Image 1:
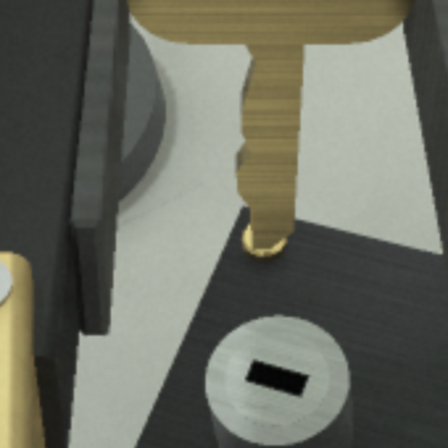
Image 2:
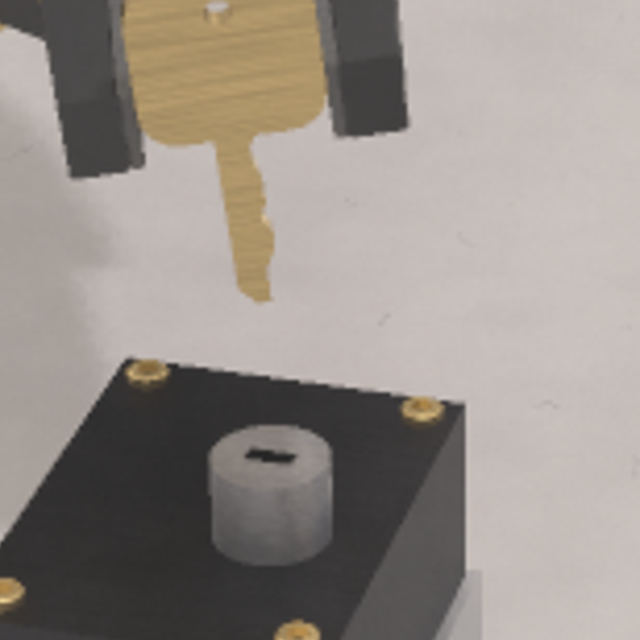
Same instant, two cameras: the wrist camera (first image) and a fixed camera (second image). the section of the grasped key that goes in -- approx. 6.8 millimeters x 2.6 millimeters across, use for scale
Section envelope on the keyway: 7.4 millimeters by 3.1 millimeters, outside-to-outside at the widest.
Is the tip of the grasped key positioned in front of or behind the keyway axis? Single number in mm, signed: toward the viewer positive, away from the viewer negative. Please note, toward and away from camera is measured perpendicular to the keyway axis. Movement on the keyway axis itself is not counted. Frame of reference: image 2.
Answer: 1.1
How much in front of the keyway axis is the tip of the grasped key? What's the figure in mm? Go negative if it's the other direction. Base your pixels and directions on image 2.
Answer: 1.1
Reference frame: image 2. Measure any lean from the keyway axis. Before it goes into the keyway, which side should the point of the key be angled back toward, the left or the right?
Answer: It should be angled back toward the left.
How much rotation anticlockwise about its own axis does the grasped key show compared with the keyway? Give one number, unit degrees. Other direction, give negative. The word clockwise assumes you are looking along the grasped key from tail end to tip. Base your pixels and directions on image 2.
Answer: 21.7
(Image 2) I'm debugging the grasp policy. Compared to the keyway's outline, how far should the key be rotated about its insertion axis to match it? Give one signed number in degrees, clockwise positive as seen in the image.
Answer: 21.7°
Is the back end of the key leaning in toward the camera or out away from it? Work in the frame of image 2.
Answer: toward
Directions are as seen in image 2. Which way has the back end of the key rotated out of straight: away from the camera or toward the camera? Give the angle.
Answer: Toward the camera, 7.3°
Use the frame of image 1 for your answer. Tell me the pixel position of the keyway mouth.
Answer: (276,378)
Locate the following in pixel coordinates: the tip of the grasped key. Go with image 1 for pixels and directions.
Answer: (260,240)
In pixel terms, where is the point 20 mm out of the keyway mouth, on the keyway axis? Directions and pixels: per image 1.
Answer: (263,288)
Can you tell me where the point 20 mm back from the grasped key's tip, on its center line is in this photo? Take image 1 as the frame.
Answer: (265,104)
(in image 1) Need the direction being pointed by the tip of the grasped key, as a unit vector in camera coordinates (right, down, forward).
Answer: [0.00, 0.78, 0.63]
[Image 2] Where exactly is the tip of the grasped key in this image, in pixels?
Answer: (263,296)
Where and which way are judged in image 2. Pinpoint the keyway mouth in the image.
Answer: (270,456)
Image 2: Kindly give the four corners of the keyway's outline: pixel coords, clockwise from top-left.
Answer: (249,447), (297,454), (291,465), (243,458)
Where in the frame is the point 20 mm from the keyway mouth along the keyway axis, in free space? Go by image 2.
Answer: (267,339)
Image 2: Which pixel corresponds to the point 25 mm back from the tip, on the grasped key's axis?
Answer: (241,156)
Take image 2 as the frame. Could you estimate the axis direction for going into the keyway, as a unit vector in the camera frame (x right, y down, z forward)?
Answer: [-0.02, 0.90, 0.44]
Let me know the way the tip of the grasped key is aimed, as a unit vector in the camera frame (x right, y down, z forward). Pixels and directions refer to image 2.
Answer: [0.08, 0.82, 0.56]
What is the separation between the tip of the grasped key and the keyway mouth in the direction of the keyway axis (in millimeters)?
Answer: 27.7
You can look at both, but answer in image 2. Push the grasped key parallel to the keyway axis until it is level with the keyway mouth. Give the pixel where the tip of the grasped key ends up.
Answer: (268,460)
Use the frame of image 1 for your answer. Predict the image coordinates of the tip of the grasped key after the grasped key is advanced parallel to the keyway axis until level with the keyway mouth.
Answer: (279,370)
